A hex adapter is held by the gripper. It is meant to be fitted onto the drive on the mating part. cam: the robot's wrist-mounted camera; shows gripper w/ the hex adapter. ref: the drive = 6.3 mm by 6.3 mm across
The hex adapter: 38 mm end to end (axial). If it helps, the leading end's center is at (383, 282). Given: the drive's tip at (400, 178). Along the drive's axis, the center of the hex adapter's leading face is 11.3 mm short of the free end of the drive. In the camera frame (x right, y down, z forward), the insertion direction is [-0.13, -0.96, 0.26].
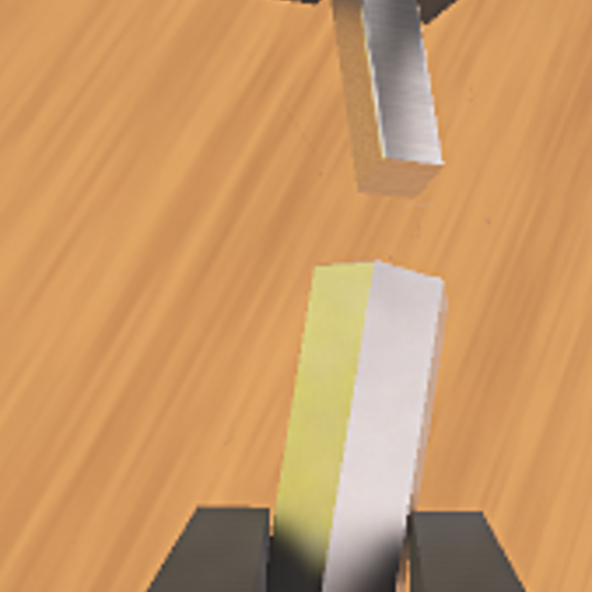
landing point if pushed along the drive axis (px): (367, 172)

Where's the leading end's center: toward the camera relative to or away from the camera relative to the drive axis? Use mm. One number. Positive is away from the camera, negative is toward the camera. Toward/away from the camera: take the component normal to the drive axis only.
-2.0

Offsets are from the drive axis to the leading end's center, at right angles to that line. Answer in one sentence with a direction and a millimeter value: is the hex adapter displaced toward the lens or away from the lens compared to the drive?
It is displaced 2.0 mm toward the lens.

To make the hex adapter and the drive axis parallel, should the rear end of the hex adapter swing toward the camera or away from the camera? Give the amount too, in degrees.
8° toward

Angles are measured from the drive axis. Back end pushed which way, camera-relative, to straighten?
Toward the camera.

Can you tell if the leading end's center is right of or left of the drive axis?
left
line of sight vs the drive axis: 61°

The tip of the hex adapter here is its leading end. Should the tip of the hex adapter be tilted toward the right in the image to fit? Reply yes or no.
no

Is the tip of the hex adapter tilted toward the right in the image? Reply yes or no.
yes
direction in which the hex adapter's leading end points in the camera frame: [0.15, -0.98, 0.11]

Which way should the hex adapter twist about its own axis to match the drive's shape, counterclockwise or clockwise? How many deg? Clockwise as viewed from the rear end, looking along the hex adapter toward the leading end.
1° clockwise
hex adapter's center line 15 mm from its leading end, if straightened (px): (405, 436)

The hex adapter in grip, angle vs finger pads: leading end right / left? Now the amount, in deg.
8° right
